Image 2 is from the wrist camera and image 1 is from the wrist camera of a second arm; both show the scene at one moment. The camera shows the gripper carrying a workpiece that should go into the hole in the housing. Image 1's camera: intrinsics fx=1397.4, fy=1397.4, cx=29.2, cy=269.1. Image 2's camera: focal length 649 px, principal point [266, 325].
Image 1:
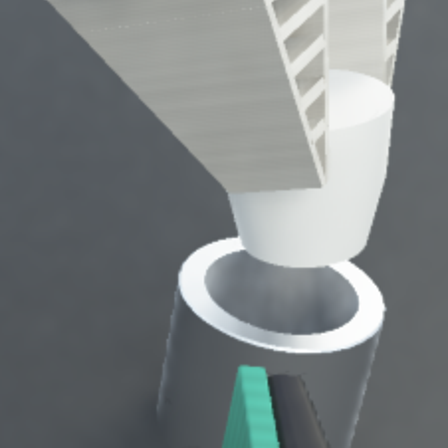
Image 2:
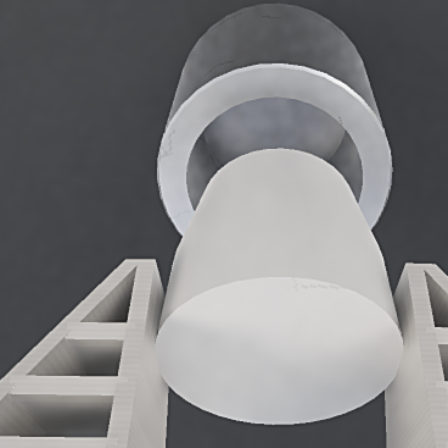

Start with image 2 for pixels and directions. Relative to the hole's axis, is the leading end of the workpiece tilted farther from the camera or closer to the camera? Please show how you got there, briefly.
If it were straight, the workpiece would be seen about 31° from end-on
It's seen about 41° from end-on
Its rear end leans 41 - 31 = 10° farther from the camera, so its leading end points closer to the camera
Final answer: closer
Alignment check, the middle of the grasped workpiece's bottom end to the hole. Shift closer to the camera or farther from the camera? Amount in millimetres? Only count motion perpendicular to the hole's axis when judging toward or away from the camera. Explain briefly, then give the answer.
Image 2: leading end at [277, 211], hole at [274, 184]
Image 1: leading end at [303, 238], hole at [281, 289]
Let g be the gap along the axis, d the offset away from image 2's camera, and s the offset to the right in image 2
s ≈ 0.4 mm
In image 2 it looks 3.7 mm out along the axis: 0.47 g + 0.88 d = 3.7
In image 1 it looks 9.2 mm out along the axis: 0.85 g + 0.11 d - 0.52 s = 9.2
Solving: g = 11.3 mm, d = -1.8 mm
Final answer: farther, 1.8 mm
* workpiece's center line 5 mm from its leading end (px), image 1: [303, 212]
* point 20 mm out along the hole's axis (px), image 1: [302, 190]
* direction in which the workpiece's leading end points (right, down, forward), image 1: [0.08, 0.88, 0.46]
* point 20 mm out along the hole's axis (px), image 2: [274, 258]
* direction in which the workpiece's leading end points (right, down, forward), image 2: [0.01, -0.78, 0.63]
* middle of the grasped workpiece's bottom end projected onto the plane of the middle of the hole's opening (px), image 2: [277, 173]
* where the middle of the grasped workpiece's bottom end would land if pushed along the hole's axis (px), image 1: [291, 294]
